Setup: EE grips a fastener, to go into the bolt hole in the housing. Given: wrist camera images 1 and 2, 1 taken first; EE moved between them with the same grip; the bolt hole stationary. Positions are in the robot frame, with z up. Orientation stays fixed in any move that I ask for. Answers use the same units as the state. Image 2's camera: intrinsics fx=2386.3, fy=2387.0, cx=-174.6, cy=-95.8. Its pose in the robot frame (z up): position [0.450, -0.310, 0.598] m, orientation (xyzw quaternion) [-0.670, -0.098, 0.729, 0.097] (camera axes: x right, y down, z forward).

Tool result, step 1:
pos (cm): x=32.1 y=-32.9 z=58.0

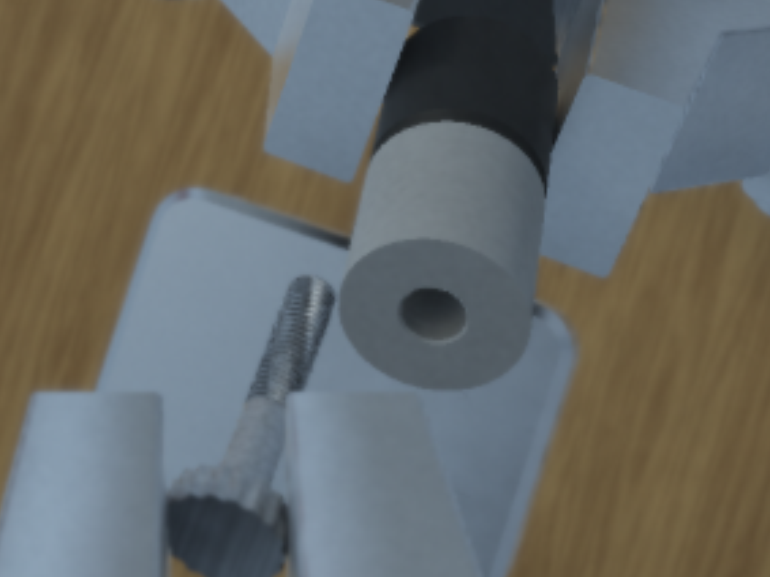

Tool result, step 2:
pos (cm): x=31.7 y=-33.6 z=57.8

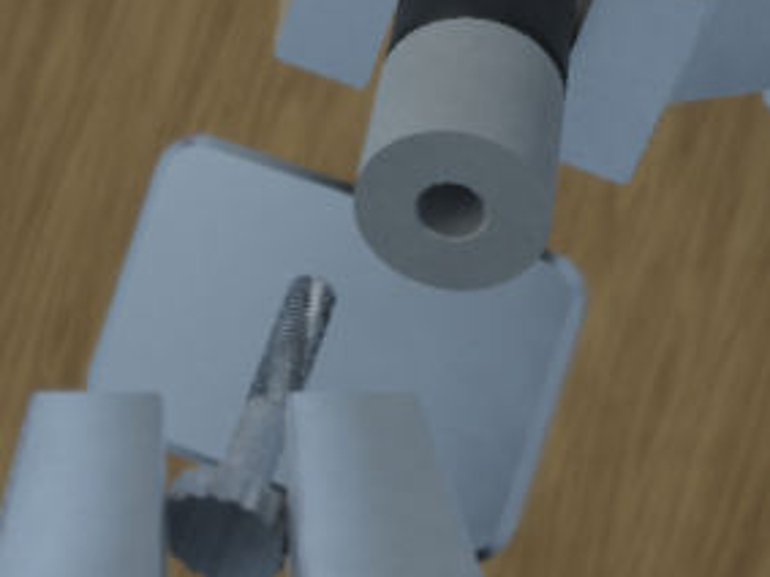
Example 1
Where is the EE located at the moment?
x=31.7 y=-33.6 z=57.8
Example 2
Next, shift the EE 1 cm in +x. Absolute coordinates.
x=32.7 y=-33.6 z=57.8
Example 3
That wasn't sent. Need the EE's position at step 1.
x=32.1 y=-32.9 z=58.0
